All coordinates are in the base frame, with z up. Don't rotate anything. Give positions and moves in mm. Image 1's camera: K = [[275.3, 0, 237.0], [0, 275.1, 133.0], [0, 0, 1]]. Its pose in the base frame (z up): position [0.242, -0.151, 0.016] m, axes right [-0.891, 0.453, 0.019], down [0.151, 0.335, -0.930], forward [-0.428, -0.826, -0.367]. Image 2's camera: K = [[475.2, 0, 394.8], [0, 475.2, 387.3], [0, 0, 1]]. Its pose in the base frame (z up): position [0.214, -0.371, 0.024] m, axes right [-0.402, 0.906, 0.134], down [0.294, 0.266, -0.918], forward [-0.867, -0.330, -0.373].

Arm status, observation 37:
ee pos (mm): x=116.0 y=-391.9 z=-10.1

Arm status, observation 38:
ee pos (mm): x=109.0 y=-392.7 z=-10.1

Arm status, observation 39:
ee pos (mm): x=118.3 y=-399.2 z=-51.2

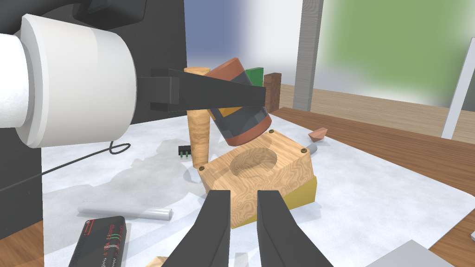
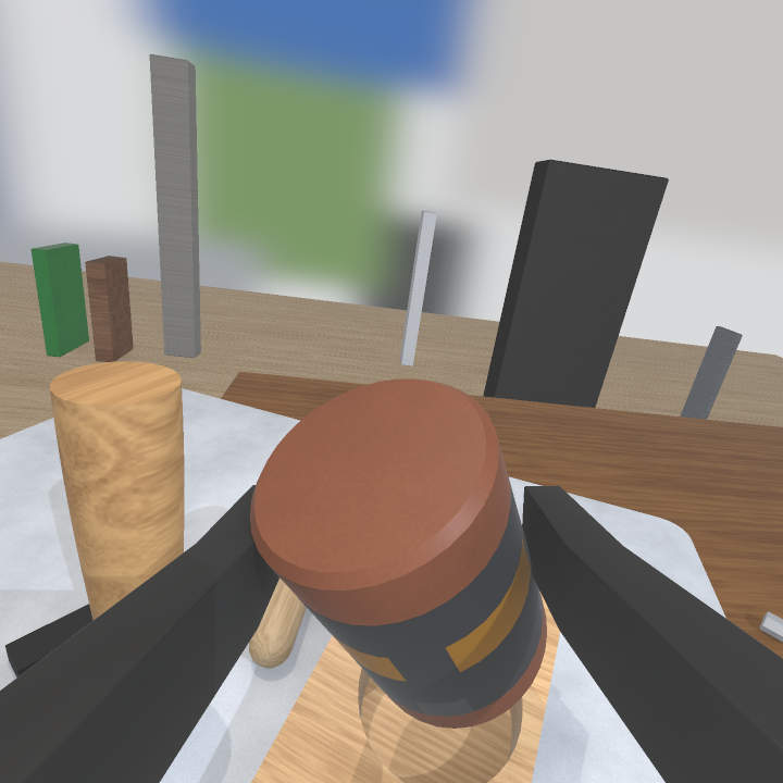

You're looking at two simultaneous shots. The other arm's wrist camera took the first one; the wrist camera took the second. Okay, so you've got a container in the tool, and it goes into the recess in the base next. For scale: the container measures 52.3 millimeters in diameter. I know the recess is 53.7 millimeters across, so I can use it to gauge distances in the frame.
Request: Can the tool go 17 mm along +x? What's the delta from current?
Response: x=17.0 y=0.0 z=0.0
